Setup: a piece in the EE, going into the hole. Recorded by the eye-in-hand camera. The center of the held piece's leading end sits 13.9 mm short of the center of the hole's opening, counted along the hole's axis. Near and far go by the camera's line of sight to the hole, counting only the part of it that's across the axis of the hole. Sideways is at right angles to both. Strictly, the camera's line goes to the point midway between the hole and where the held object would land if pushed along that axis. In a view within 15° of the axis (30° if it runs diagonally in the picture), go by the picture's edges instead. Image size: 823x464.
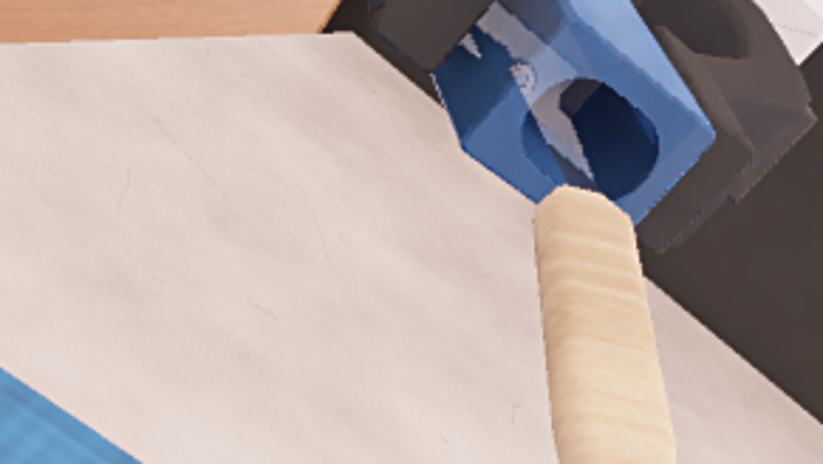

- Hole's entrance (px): (591, 142)
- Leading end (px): (579, 203)
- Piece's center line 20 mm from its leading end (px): (597, 323)
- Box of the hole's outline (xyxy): [522, 78, 658, 201]
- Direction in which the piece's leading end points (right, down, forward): [-0.03, -0.63, 0.78]
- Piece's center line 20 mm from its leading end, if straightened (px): (642, 331)
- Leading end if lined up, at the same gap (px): (630, 216)
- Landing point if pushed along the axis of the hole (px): (543, 129)

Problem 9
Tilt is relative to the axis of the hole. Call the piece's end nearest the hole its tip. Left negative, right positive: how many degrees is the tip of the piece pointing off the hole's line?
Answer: 8°

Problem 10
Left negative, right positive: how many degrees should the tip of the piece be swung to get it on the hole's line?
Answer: -8°

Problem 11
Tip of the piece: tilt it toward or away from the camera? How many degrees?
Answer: Toward, 7°

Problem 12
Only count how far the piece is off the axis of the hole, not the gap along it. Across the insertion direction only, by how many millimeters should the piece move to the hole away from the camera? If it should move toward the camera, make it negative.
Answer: +3.7 mm

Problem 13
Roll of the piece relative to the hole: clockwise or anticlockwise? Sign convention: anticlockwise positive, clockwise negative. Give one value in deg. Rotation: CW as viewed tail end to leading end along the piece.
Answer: 25

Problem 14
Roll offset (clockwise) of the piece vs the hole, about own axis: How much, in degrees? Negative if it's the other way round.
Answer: -25
